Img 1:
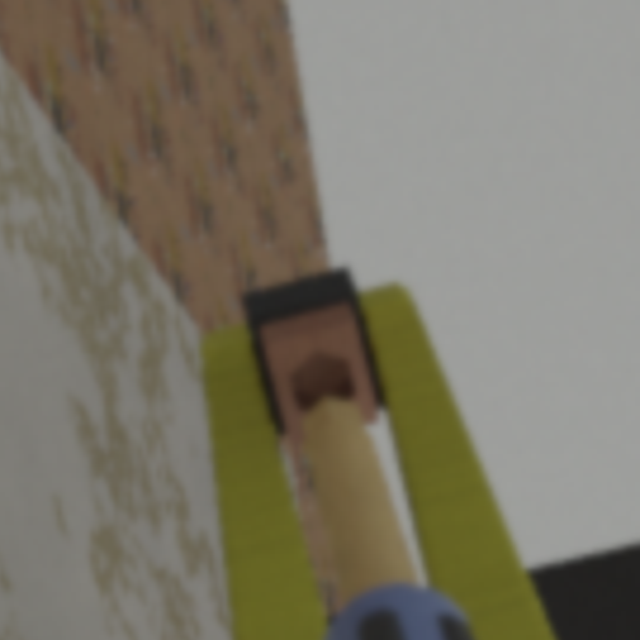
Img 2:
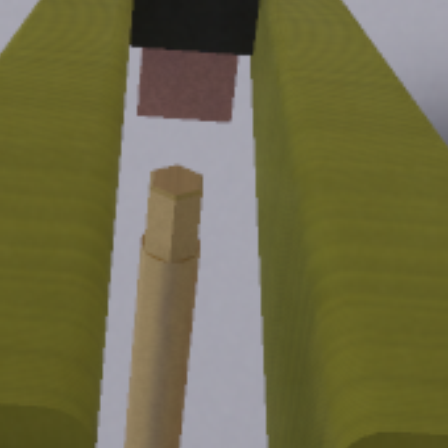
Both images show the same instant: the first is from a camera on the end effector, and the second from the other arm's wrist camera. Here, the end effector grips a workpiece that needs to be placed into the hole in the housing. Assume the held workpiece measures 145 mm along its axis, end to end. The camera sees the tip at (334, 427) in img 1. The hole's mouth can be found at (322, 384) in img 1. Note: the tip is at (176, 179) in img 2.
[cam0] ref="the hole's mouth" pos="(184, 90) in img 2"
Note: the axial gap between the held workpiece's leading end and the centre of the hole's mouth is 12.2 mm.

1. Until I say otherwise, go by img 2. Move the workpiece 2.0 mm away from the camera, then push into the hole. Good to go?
No. Tilt the workpiece's back end 2 deg away from the camera, pivoting on its tip. Turn it 2 deg clockwise, as seen from its back end. Then make that move, and guide it straight in.
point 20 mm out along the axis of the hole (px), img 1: (336, 428)
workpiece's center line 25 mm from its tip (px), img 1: (353, 497)
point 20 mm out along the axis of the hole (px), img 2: (171, 218)
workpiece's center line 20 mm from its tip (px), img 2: (165, 304)
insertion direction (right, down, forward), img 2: [0.08, -0.89, -0.44]
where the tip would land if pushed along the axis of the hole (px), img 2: (184, 99)
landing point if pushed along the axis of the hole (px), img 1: (326, 400)
